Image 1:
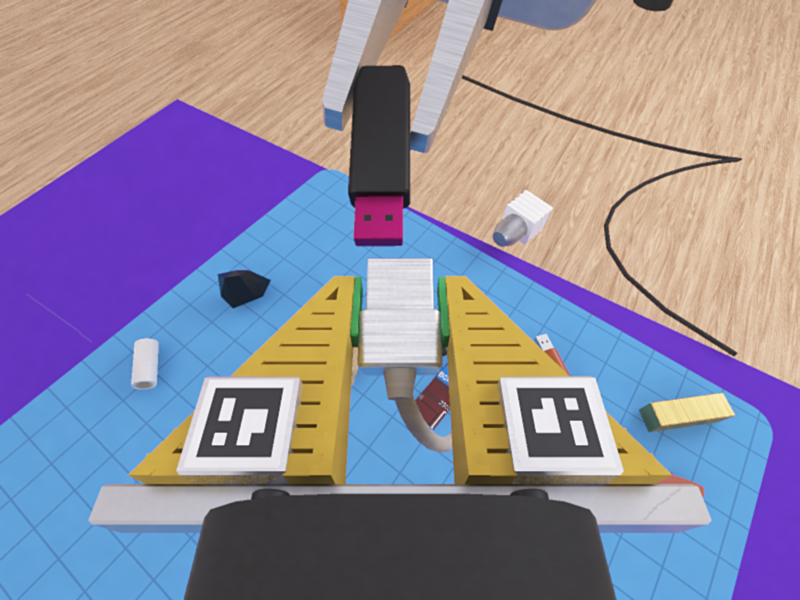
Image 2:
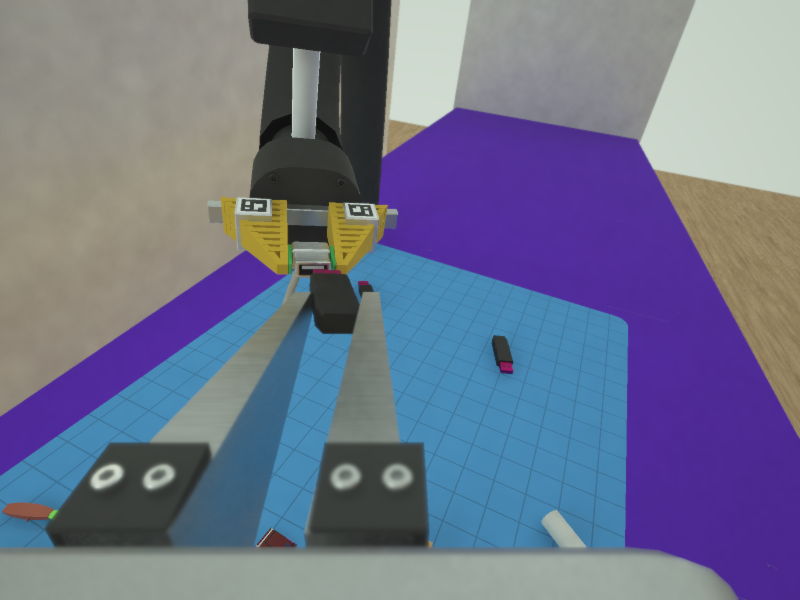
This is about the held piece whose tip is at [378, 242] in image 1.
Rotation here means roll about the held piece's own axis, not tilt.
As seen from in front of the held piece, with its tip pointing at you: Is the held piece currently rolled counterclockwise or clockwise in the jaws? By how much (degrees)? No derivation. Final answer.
Counterclockwise, 7 deg
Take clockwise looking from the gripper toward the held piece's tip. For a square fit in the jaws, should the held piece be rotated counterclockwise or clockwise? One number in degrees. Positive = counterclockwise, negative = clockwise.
7
